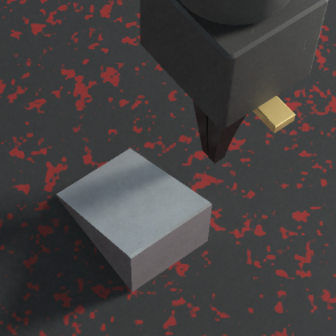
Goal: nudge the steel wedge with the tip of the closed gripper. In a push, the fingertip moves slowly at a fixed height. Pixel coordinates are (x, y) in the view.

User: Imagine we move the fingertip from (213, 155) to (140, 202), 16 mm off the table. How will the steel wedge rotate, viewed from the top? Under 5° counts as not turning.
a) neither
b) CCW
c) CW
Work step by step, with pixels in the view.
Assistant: In the view, it goes mostly left.
The center of mass is at (142, 220).
The push's line passes above the center of mass.
Pushing left, above the center of mass, turns it counterclockwise.
Answer: b
